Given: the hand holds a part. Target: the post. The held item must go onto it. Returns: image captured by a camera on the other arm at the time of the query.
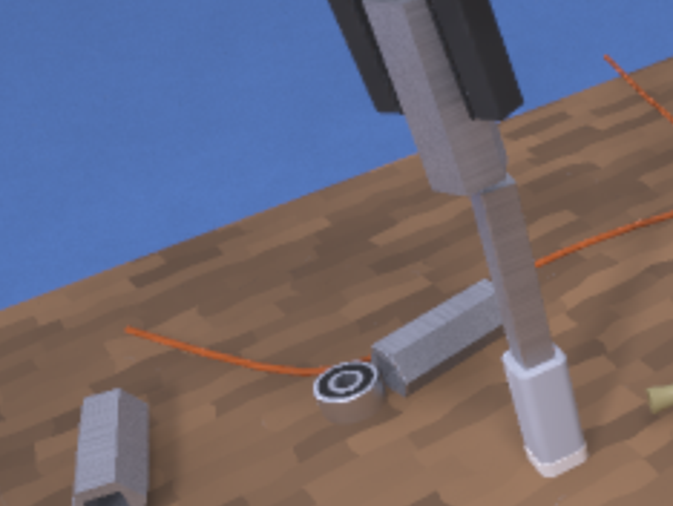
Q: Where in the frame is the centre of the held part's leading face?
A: (470, 174)

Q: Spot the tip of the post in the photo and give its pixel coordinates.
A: (490, 181)

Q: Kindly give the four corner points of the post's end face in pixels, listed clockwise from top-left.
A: (464, 180), (500, 167), (517, 182), (480, 195)

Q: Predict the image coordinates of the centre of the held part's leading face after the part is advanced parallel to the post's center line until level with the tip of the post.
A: (474, 187)

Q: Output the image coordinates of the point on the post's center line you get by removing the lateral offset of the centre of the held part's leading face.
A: (487, 168)

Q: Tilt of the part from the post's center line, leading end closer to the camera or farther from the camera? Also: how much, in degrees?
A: farther, 3 degrees

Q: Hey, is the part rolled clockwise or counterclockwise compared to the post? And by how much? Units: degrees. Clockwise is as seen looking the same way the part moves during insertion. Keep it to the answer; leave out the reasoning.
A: counterclockwise, 2 degrees

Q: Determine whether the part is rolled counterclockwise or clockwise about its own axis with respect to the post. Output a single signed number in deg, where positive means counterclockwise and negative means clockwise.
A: 2
